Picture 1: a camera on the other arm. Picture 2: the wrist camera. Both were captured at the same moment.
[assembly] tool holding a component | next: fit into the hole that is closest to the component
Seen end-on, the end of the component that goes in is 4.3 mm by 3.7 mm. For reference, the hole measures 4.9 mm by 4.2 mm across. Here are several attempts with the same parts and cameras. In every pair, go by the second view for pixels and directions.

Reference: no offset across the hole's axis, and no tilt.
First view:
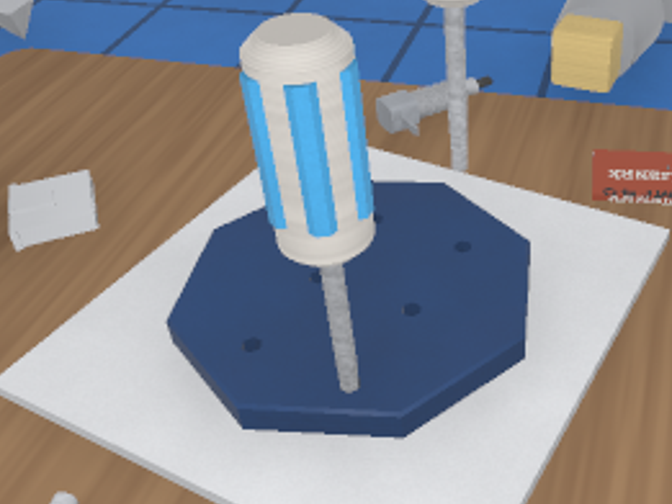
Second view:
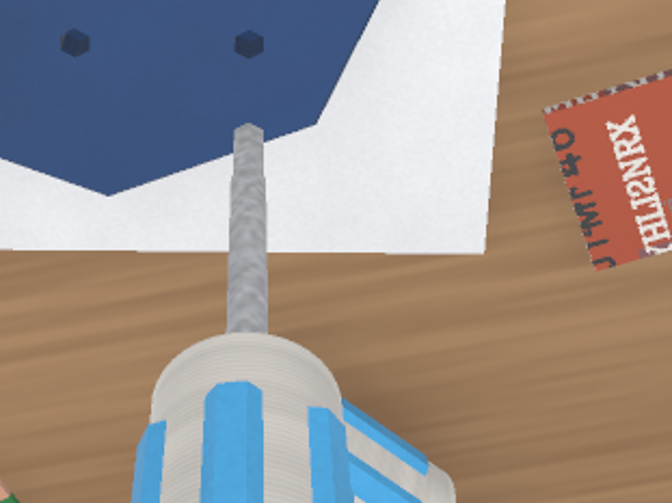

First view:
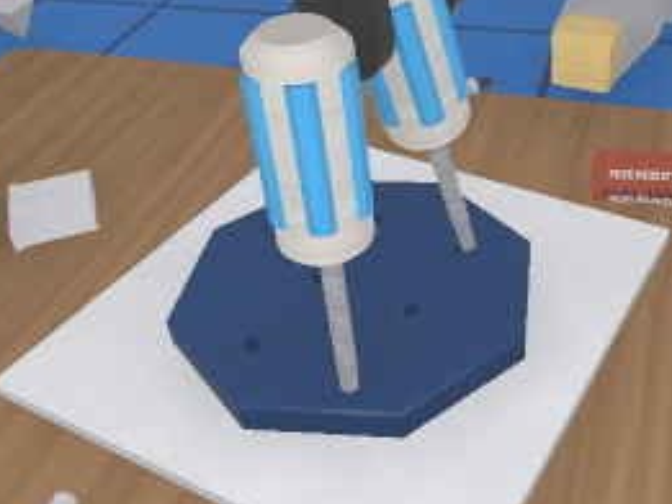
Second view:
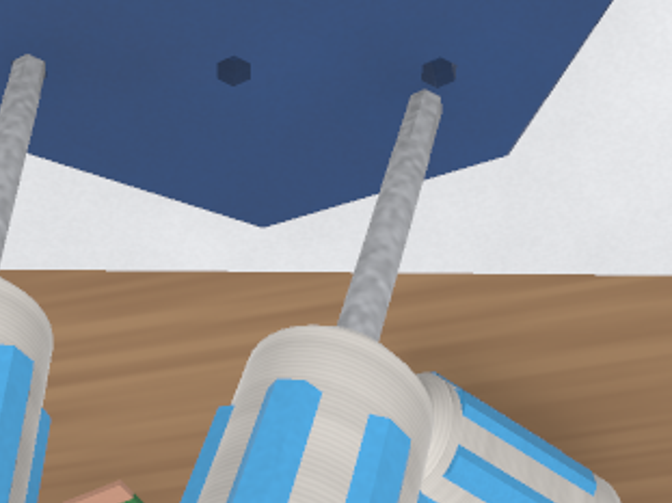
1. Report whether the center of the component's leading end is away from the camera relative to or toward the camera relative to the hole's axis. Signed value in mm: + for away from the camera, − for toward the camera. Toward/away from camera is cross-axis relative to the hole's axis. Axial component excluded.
+2.1
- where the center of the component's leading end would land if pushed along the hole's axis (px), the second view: [424, 88]

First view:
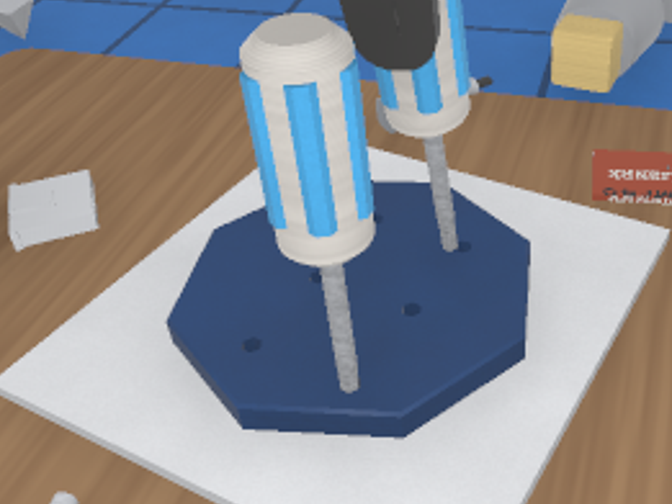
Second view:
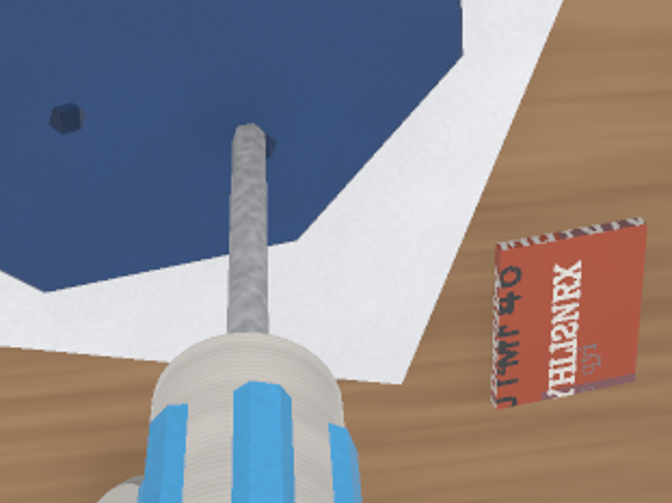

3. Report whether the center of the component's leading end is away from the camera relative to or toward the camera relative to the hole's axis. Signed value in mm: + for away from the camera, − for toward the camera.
-3.2
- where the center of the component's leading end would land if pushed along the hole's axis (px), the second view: [247, 130]

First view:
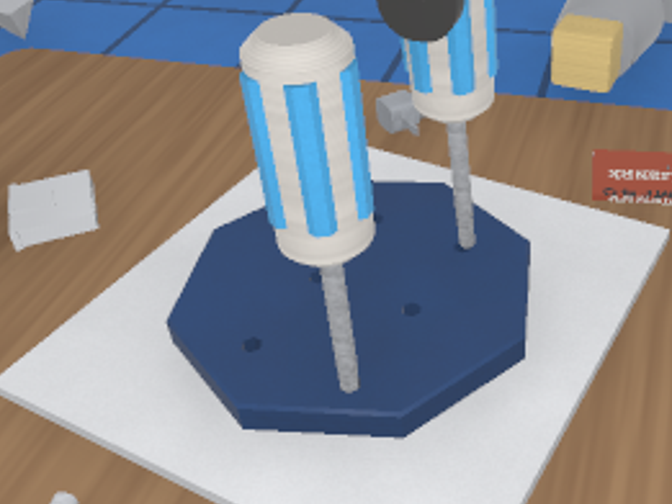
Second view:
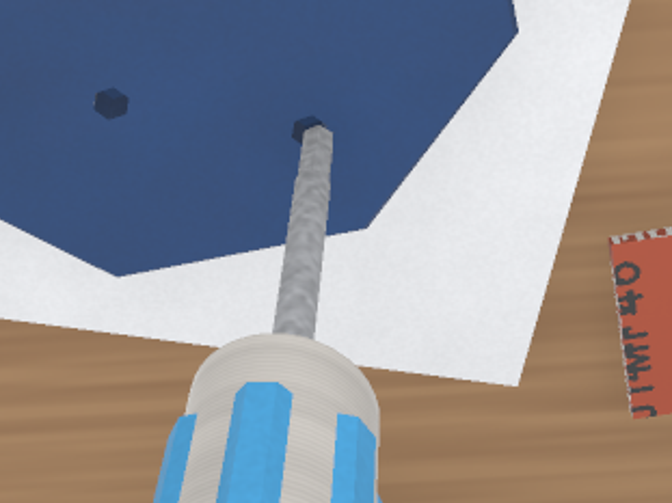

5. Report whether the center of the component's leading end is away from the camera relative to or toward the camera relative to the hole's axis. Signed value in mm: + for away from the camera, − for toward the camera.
+0.9
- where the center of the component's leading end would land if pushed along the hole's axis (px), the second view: [318, 136]
